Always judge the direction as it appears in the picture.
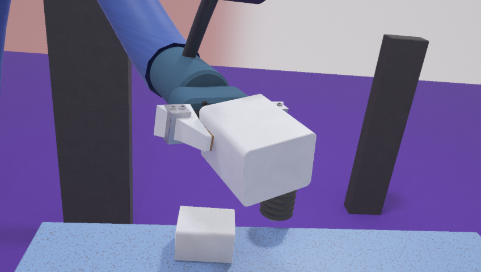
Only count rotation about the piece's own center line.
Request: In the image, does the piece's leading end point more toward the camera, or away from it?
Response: Toward
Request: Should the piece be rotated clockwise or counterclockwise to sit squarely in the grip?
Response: Clockwise
